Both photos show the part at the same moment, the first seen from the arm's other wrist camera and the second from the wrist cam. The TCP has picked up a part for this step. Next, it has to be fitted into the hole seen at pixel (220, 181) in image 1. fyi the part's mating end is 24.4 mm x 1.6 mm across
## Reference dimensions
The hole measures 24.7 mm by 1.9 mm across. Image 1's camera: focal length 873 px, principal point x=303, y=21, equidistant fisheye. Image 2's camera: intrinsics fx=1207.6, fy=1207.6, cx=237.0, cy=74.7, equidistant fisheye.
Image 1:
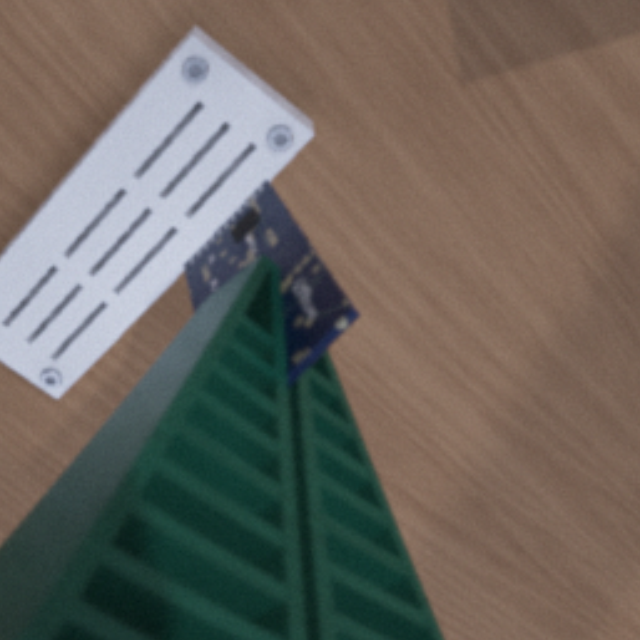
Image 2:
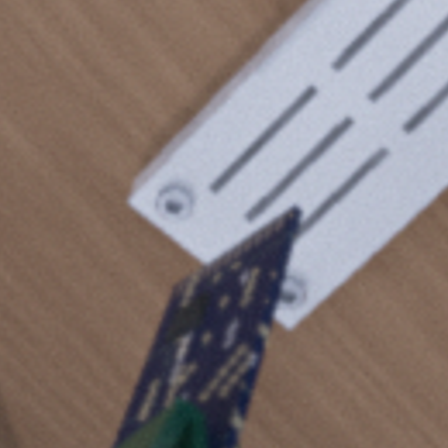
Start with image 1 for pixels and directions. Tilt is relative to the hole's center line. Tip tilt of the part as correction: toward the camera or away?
As correction, the tip should be tilted 11° toward the camera.
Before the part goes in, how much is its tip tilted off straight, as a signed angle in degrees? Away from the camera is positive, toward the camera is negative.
+11°
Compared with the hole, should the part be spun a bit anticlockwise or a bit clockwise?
anticlockwise
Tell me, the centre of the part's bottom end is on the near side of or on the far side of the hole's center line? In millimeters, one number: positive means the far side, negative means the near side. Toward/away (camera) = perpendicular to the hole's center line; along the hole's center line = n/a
-3.9
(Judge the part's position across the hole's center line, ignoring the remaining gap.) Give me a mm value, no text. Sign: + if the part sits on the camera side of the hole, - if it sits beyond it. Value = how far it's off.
3.9
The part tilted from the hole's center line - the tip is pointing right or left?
Left
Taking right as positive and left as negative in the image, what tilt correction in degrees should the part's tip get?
8°
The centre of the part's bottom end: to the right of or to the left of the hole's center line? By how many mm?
2.2 mm right
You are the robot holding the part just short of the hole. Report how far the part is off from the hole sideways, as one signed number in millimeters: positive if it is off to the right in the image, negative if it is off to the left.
+2.2 mm
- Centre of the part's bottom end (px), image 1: x=226, y=224
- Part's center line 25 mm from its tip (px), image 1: x=244, y=267
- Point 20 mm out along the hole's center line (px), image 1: x=216, y=221
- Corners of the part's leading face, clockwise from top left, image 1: x=265, y=178, x=271, y=183, x=188, y=269, x=183, y=264
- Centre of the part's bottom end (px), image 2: x=236, y=249
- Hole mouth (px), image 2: x=262, y=140
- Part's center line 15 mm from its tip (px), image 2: x=212, y=321
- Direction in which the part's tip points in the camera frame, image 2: [0.21, -0.51, 0.84]
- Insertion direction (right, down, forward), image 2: [0.05, -0.36, 0.93]
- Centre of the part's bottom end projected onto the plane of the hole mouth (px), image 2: x=246, y=161
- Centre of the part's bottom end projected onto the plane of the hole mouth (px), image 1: x=230, y=167
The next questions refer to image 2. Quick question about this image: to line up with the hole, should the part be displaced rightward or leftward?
It should be displaced rightward.
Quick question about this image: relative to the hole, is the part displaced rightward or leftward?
It's displaced leftward.
